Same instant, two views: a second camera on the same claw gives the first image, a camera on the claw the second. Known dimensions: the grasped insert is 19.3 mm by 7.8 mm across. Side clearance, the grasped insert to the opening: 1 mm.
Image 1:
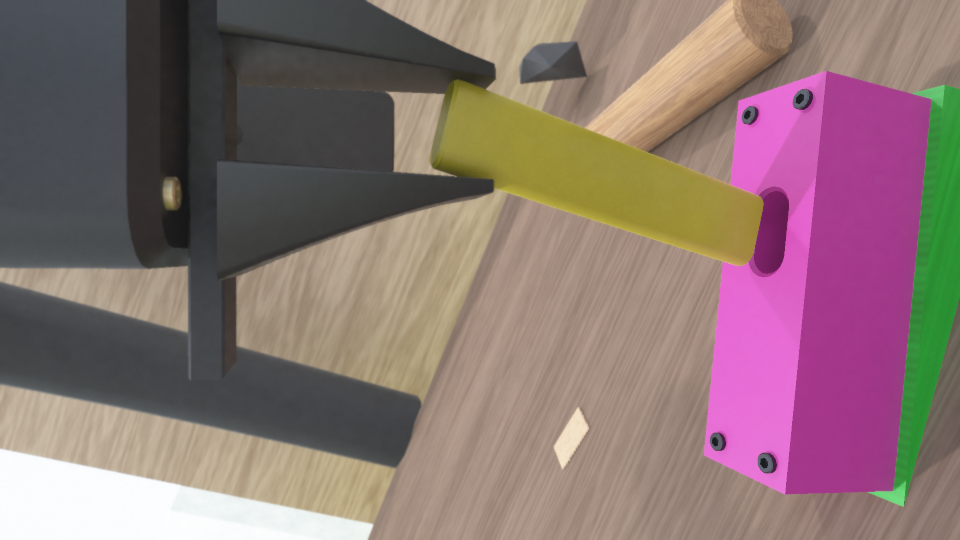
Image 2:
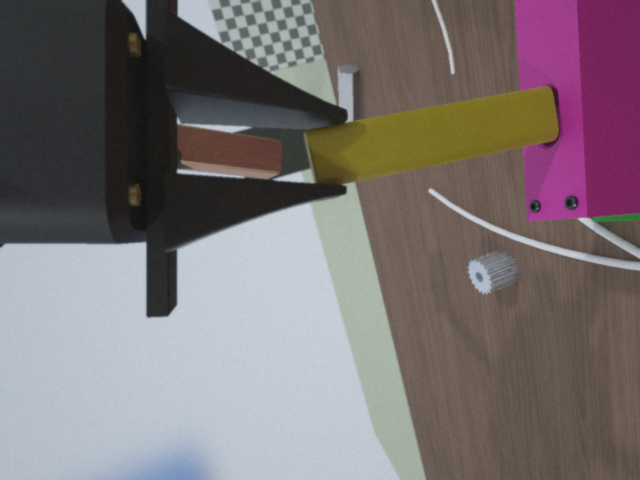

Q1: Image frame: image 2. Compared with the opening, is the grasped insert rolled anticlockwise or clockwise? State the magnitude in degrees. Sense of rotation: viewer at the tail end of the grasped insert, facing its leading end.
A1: 0.0°

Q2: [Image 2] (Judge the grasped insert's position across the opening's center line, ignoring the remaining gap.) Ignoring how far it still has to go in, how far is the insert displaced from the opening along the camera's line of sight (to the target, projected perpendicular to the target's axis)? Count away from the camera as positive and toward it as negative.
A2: -4.0 mm

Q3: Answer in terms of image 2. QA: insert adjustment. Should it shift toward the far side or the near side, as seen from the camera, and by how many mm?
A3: Far side, 4.0 mm

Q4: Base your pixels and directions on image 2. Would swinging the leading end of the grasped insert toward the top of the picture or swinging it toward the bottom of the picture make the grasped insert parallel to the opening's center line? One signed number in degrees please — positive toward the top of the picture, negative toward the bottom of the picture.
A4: -8.7

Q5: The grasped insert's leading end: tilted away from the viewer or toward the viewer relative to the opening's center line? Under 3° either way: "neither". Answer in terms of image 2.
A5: neither

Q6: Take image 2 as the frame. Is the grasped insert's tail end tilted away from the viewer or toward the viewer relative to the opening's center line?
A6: away
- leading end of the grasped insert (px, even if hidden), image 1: [748, 231]
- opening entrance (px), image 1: [767, 231]
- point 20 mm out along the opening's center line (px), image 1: [703, 222]
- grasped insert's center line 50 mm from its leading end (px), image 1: [590, 175]
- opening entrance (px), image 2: [546, 116]
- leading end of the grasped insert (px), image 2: [549, 113]
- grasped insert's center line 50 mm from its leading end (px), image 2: [418, 139]
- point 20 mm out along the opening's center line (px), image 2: [498, 117]
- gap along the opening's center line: 2.4 mm
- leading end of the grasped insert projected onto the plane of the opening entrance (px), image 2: [555, 113]
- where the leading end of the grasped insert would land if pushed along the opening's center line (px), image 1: [755, 232]

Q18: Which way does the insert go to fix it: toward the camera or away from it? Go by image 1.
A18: Toward the camera, 4.1 mm.

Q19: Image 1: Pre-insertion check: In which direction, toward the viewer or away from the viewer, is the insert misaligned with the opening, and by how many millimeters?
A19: Away from the viewer, 4.1 mm
